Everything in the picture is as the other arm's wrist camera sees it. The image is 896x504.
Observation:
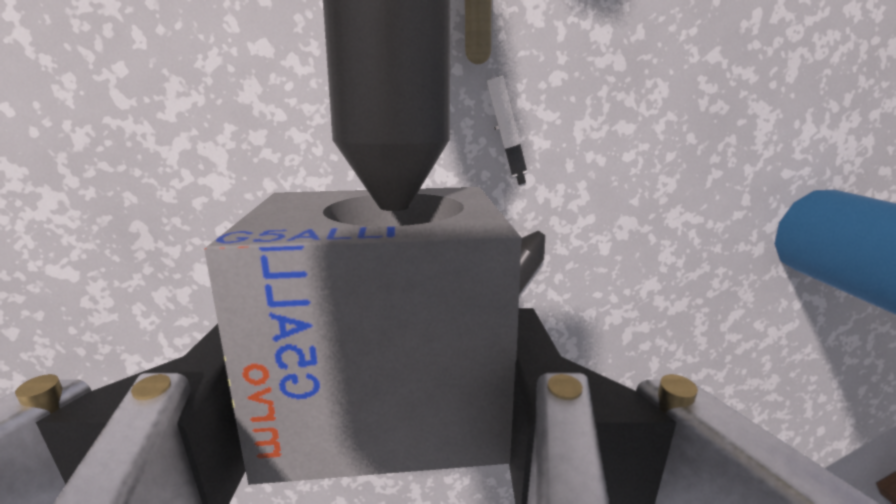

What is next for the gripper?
It's lined up and straight, so guide it straight in.
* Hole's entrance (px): (394, 207)
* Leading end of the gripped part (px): (394, 208)
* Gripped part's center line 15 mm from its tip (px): (391, 117)
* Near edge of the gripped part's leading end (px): (394, 211)
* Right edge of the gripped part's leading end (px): (408, 207)
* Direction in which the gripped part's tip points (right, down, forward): [0.00, 0.95, 0.30]
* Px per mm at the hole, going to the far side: 1.3
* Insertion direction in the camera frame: [0.01, 0.95, 0.32]
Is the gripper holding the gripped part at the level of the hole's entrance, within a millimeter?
Yes
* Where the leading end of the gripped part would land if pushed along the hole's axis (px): (394, 209)
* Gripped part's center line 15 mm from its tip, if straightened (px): (389, 117)
